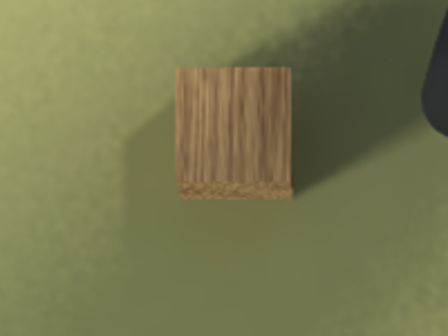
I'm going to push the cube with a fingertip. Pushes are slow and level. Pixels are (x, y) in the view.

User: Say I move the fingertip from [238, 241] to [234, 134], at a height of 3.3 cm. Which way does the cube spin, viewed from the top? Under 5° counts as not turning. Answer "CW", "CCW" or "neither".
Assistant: neither
